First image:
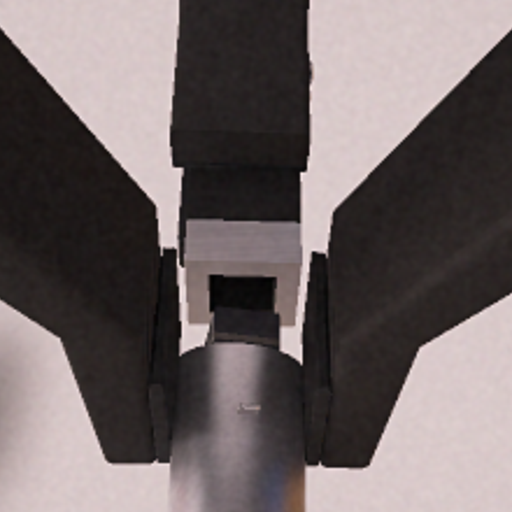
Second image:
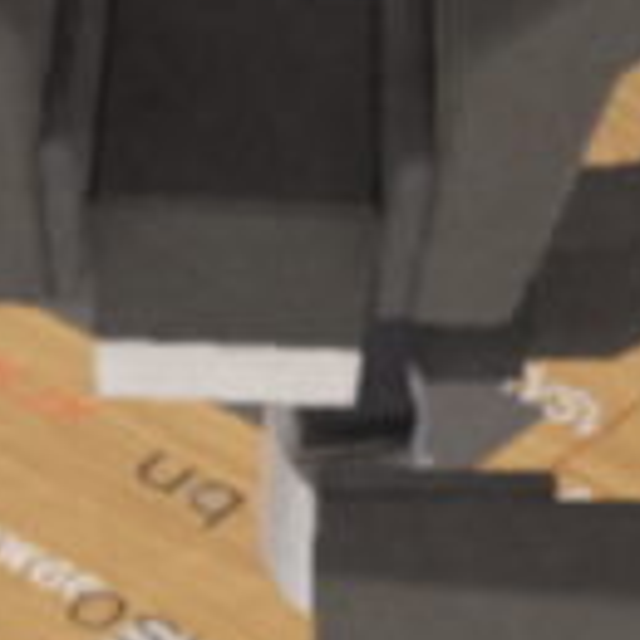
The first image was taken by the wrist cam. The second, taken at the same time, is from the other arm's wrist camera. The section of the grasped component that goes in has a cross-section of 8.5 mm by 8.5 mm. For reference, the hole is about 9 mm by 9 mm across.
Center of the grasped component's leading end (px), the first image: (242, 326)
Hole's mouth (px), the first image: (242, 295)
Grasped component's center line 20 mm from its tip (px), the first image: (238, 467)
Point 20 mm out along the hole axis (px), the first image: (239, 417)
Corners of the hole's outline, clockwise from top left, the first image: (211, 276), (274, 278), (271, 313), (212, 311)
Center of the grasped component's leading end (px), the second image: (353, 368)
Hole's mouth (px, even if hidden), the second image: (231, 288)
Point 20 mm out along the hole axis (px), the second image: (224, 415)
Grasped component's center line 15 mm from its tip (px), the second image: (338, 453)
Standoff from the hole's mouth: 11.4 mm
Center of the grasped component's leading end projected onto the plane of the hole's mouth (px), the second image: (365, 293)
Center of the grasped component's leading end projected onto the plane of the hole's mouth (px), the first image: (243, 257)
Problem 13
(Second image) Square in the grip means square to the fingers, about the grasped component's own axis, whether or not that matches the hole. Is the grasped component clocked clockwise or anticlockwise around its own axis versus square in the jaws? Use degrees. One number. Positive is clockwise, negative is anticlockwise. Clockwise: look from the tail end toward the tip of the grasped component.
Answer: 10
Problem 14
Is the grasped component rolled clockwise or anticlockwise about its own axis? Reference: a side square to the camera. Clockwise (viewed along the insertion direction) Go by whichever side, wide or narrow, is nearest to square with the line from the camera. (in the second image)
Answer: Clockwise
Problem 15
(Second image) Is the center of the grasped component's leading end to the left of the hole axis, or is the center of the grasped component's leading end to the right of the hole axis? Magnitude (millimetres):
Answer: Right, 9.1 mm
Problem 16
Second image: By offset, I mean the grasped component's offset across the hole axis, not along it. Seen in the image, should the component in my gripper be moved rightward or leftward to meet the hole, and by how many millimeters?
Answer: Leftward, 9.1 mm
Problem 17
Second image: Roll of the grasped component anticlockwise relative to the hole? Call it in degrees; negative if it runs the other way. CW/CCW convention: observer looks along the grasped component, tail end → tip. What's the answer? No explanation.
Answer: -10
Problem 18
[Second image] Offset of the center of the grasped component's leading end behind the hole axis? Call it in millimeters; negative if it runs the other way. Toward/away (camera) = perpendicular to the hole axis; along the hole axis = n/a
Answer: 0.7
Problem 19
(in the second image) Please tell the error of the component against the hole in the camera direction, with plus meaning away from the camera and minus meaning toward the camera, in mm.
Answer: +0.7 mm
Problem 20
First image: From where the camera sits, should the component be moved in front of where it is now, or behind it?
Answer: behind
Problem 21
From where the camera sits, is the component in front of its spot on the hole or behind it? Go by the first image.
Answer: in front
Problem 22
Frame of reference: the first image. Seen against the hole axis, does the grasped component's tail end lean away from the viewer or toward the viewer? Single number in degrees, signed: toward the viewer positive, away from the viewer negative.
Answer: 0
